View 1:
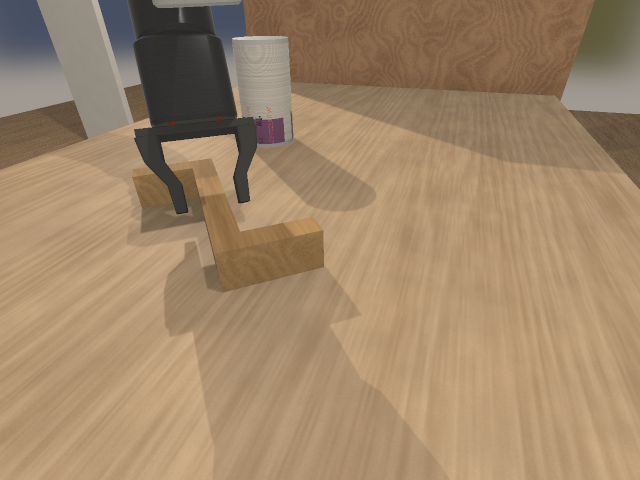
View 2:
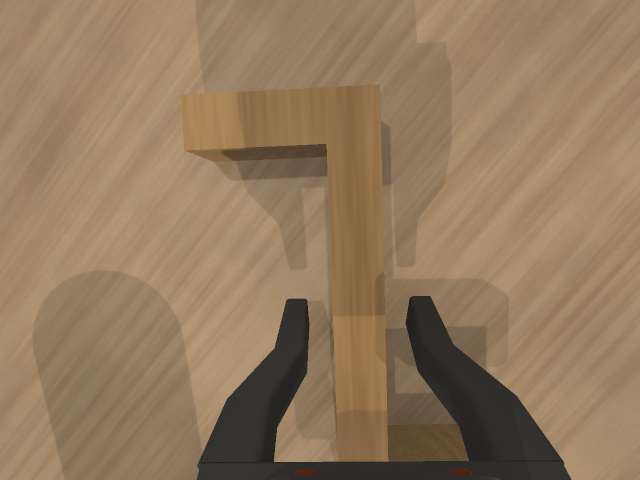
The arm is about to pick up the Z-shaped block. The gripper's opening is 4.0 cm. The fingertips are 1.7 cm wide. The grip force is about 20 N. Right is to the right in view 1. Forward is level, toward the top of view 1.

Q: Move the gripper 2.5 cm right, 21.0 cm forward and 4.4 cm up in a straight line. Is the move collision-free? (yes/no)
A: no
